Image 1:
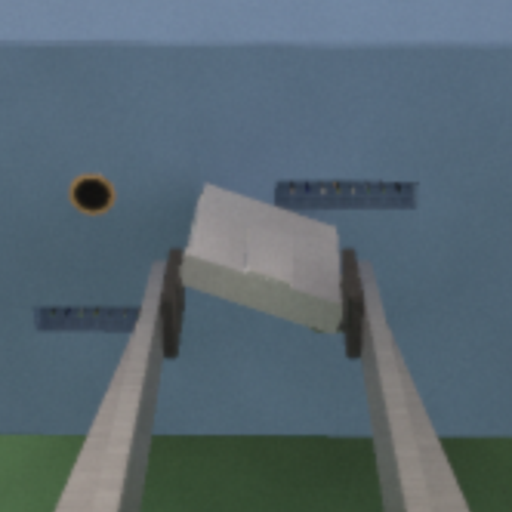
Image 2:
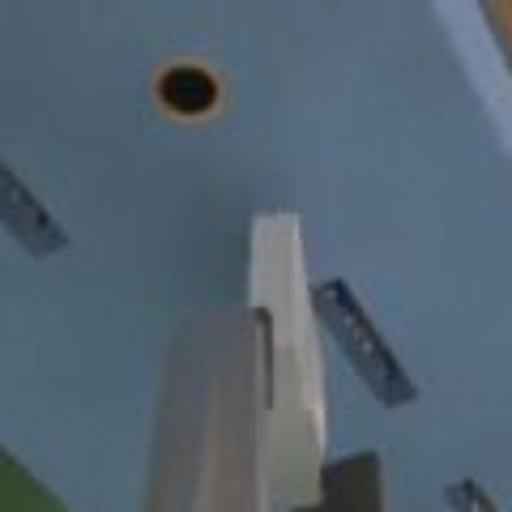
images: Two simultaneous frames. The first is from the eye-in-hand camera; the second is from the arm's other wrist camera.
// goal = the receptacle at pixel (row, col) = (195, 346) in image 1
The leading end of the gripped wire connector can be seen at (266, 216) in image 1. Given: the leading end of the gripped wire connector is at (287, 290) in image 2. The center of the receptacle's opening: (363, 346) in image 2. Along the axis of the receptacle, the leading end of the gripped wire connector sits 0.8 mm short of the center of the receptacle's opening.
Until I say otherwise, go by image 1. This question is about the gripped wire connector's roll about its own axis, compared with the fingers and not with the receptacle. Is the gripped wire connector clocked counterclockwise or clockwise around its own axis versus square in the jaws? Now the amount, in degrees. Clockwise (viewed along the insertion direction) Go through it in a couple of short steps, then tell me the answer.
Across its leading end, its midline runs from (201, 194) to (331, 238)
Square in the fingers, that would run from (197, 215) to (335, 217)
So it's rolled about 20° clockwise
=> clockwise, 20°
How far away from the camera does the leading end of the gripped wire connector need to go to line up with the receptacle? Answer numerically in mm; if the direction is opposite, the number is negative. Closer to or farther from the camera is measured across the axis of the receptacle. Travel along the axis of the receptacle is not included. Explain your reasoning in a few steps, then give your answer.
Image 1: leading end at (266, 216), receptacle at (346, 195)
Image 2: leading end at (287, 290), receptacle at (363, 346)
Let g be the gap along the axis, d the offset away from image 1's camera, and s the offset to the right in image 1
s ≈ -15.8 mm
In image 1 it looks 1.5 mm out along the axis: 0.48 g + 0.87 d + 0.08 s = 1.5
In image 2 it looks -8.4 mm out along the axis: 0.71 g + 0.32 d + 0.62 s = -8.4
Solving: g = 0.7 mm, d = 2.8 mm
=> -2.8
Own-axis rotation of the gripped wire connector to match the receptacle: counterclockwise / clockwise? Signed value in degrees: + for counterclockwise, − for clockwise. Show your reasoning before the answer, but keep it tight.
Across its leading end, its midline runs from (201, 194) to (331, 238)
Matched to the receptacle, that would run from (197, 215) to (335, 217)
So it's rolled about 20° clockwise
=> 20
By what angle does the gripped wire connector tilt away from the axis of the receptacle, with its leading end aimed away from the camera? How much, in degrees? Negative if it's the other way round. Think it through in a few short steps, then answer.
If it were straight, the gripped wire connector would be seen about 30° from end-on
It's seen about 30° from end-on
Its back end leans 30 - 30 = 0°
=> 0
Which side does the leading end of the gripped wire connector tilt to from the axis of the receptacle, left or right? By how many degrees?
right, 2°
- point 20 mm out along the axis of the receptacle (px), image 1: (356, 251)
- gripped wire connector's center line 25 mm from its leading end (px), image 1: (261, 290)
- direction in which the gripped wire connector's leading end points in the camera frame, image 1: [0.04, -0.34, 0.94]
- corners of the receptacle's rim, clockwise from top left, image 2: (300, 291), (340, 276), (421, 397), (383, 410)
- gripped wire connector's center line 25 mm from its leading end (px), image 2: (285, 426)
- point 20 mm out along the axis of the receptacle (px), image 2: (370, 454)
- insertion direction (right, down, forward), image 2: [-0.04, -0.66, 0.75]
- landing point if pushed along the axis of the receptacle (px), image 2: (287, 286)
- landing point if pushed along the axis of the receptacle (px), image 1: (266, 214)
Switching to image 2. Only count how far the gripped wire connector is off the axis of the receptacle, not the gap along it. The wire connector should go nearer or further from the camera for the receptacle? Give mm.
Further, 12.3 mm.
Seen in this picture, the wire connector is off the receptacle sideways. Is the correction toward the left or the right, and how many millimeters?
Toward the right, 10.3 mm
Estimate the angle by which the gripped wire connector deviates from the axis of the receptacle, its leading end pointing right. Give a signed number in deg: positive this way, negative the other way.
1
